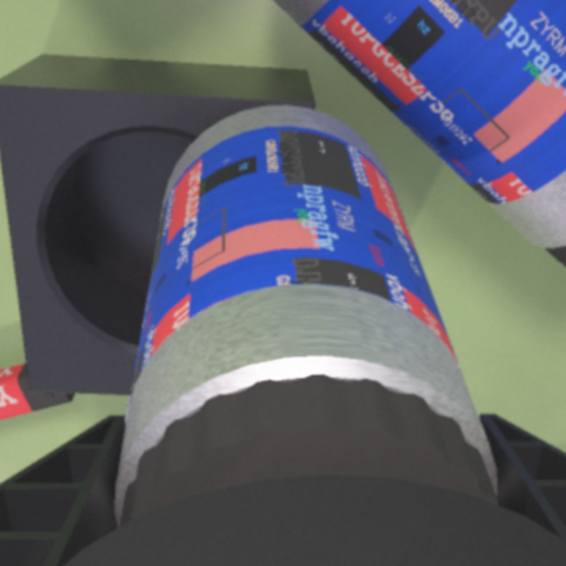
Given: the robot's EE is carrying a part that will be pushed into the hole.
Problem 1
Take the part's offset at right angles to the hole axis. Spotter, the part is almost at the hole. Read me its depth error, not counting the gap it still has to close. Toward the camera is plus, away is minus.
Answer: +17.7 mm
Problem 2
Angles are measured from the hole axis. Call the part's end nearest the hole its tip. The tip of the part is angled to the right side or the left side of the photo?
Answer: It is angled to the left side.
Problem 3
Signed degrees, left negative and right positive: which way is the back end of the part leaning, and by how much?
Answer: +3°
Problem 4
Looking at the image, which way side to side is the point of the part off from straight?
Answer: Left
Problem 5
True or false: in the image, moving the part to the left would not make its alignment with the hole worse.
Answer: True
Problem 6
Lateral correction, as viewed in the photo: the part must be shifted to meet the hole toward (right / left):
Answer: Left
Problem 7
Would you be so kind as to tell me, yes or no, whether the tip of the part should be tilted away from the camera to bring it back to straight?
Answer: Yes
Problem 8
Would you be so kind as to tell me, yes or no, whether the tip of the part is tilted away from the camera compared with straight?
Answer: No
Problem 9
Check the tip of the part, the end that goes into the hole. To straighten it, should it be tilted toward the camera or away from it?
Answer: Away from it
